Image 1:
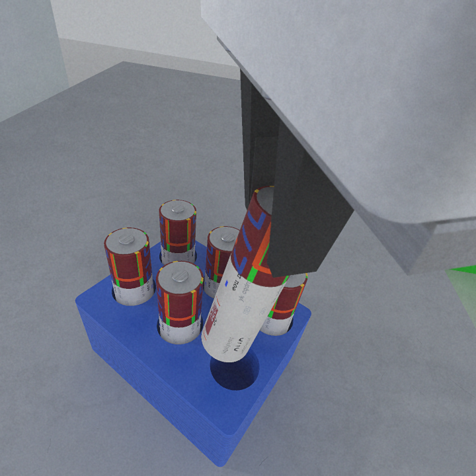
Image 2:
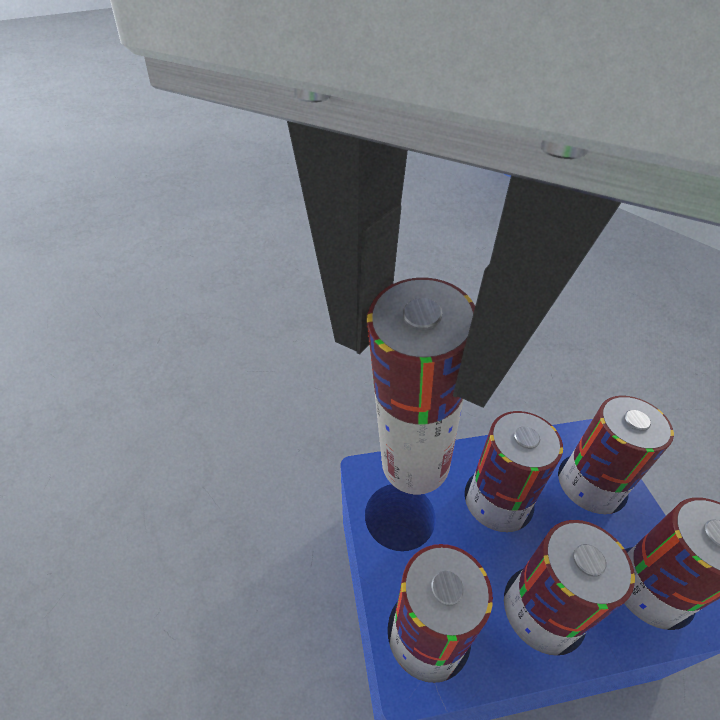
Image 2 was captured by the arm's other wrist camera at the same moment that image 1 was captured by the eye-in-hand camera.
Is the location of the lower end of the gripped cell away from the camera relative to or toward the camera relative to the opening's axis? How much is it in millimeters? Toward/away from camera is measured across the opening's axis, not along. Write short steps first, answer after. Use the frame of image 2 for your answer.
Image 2: tip at (415, 461), opening at (400, 515)
Image 1: tip at (225, 339), opening at (234, 364)
Let g be the gap along the axis, d the offset away from image 2's camera, and s the offset to the right in image 2
s ≈ 2.3 mm
In image 2 it looks 16.6 mm out along the axis: 0.44 g + 0.9 d - 0.01 s = 16.6
In image 1 it looks 8.7 mm out along the axis: 0.46 g - 0.62 d + 0.64 s = 8.7
Solving: g = 24.5 mm, d = 6.5 mm
=> 6.5 mm away
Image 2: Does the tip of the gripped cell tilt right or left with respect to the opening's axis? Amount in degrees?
3° right
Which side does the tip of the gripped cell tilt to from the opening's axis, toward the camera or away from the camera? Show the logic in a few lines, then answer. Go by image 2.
If it were straight, the gripped cell would be seen about 32° from end-on
It's seen about 23° from end-on
Its tail end leans 32 - 23 = 9° toward the camera, so its tip points away from the camera
=> away
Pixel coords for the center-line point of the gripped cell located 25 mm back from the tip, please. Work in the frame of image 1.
(242, 302)
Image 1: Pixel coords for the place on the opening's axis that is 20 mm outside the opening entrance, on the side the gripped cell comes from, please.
(239, 342)
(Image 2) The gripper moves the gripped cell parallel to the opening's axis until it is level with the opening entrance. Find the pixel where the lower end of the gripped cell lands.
(409, 499)
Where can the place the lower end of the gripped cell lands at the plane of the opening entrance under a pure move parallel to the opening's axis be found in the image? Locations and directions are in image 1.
(220, 367)
